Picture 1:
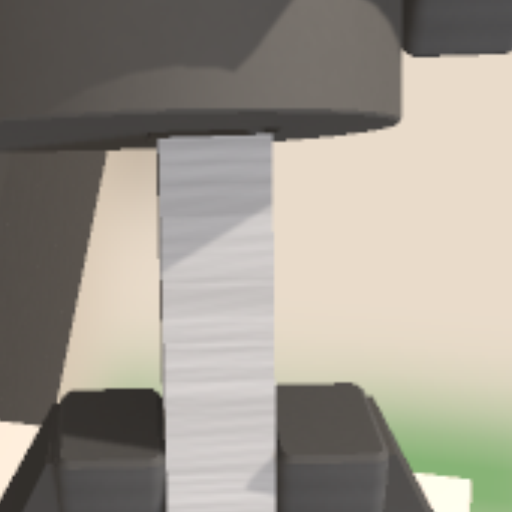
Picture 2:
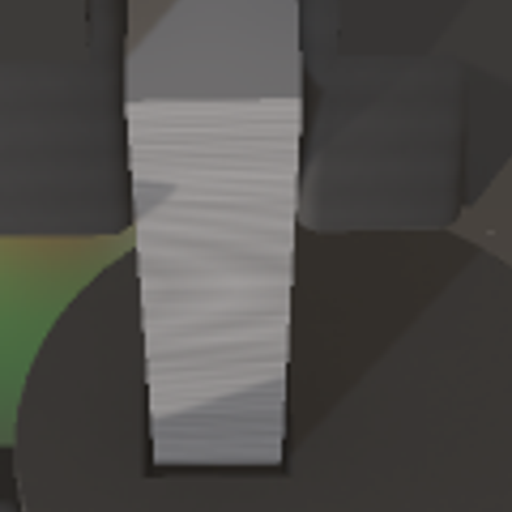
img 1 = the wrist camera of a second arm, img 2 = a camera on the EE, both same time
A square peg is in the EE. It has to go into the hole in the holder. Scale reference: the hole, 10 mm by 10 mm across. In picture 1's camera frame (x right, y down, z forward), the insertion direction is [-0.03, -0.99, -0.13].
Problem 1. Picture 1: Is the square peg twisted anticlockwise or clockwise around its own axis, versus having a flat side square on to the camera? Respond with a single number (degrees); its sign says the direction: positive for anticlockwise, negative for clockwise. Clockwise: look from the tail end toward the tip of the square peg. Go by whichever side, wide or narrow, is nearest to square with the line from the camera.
-4
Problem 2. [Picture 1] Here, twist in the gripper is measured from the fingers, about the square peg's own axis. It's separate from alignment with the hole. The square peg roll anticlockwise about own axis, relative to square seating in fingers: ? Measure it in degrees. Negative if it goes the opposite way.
0
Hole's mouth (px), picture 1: (211, 134)
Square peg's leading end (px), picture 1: (211, 139)
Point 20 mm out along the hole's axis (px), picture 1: (215, 375)
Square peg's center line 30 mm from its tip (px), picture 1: (217, 495)
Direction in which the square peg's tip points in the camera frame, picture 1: [-0.03, -0.99, -0.13]
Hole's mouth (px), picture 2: (217, 412)
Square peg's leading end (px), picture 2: (217, 409)
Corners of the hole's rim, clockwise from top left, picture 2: (148, 356), (285, 354), (289, 471), (146, 473)
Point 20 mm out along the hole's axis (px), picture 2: (215, 227)
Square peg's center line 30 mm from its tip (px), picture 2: (213, 99)
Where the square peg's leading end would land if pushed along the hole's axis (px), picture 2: (217, 412)
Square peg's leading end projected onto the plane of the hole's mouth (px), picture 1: (211, 134)
